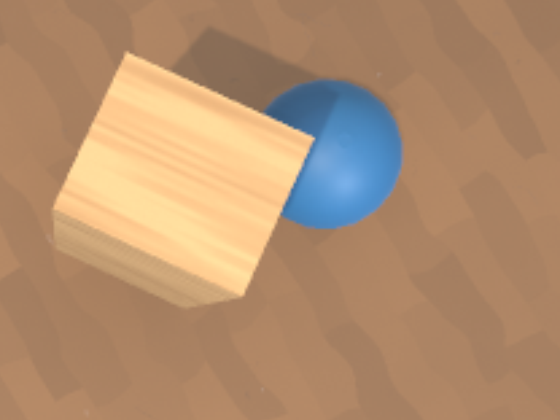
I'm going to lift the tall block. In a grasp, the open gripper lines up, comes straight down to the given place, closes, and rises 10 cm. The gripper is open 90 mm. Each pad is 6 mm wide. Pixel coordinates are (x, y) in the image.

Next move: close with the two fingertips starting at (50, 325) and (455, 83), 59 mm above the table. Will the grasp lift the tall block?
No
